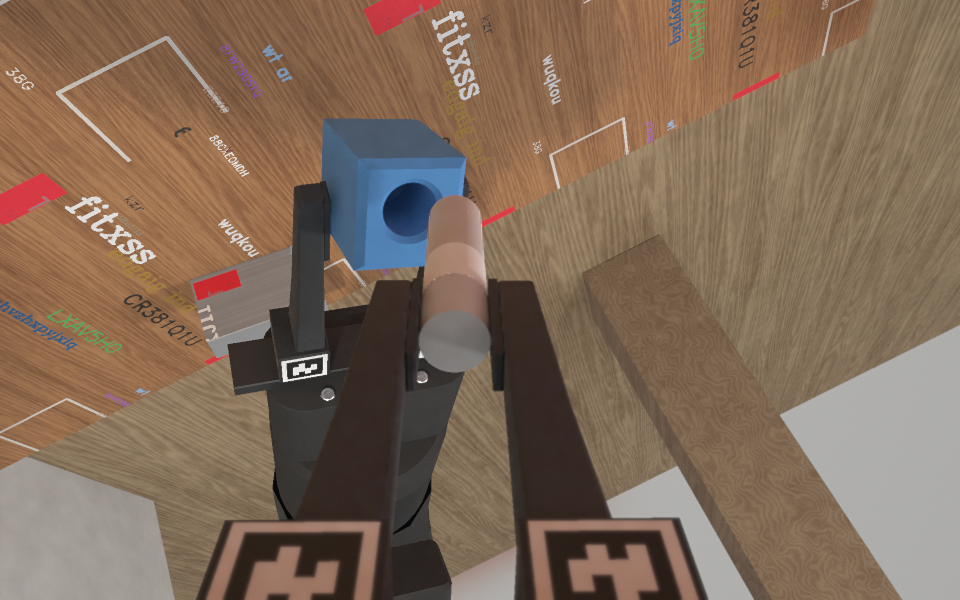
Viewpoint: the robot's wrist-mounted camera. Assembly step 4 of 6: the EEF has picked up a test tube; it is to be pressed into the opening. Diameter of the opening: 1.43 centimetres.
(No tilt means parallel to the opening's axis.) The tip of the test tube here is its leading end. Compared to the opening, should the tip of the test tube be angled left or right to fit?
Left.
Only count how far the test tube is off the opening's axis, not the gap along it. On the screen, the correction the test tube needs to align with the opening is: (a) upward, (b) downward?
(b) downward
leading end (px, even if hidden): (455, 218)
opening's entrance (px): (412, 212)
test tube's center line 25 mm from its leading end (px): (455, 261)
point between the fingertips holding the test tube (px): (454, 295)
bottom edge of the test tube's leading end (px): (455, 240)
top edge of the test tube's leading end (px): (454, 196)
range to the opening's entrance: 20.1 cm
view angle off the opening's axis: 28°
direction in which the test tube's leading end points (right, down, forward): [-0.03, -0.45, 0.89]
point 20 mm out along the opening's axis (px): (439, 242)
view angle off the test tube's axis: 21°
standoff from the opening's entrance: 12 mm
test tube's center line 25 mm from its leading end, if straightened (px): (497, 260)
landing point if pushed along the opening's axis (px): (437, 200)
